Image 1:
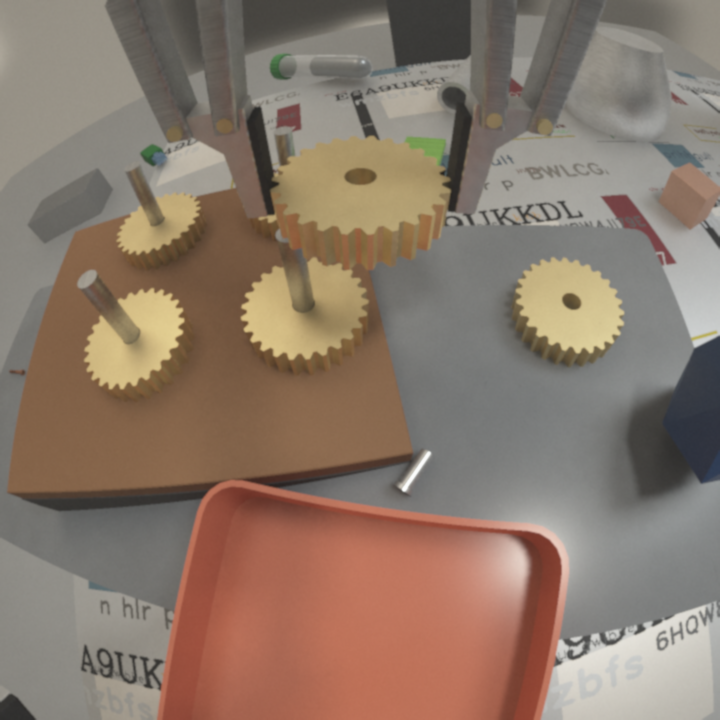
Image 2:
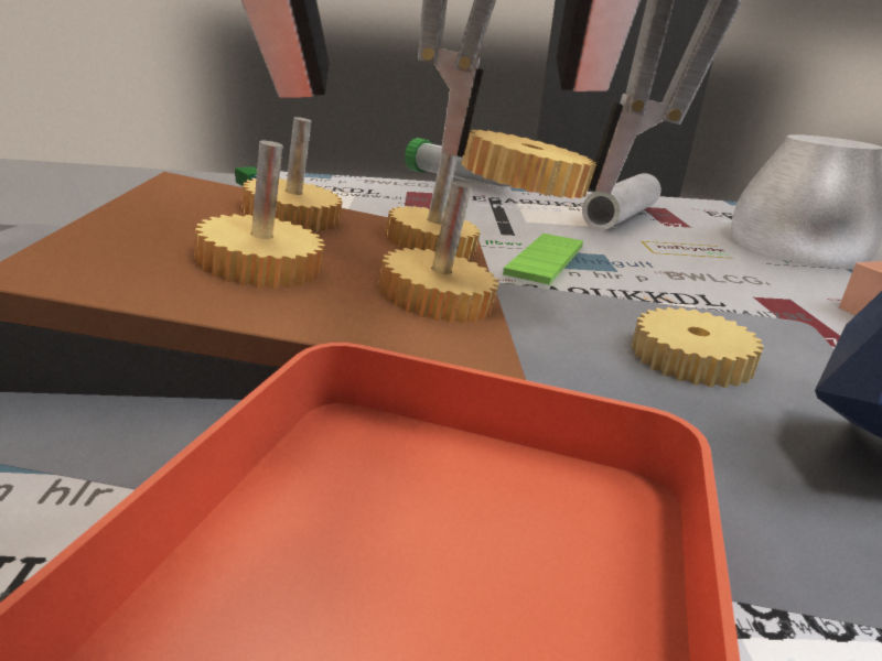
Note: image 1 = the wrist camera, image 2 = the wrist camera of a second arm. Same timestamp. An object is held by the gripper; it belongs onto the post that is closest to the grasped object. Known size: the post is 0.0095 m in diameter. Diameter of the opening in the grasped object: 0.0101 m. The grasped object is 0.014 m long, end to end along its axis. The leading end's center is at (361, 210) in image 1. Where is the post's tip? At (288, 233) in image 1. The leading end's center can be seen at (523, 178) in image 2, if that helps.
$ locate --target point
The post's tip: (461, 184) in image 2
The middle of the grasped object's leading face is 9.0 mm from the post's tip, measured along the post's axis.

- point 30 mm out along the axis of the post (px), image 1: (274, 161)
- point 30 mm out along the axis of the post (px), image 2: (478, 114)

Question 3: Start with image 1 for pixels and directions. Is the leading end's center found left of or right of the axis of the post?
right

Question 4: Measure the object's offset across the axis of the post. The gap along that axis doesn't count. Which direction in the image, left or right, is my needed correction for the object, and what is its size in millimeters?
Left, 25.4 mm
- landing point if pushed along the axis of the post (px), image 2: (518, 198)
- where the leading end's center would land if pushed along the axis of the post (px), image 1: (361, 230)
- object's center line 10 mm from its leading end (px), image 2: (530, 155)

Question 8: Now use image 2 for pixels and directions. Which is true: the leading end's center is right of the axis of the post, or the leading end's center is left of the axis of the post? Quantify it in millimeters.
25.5 mm right
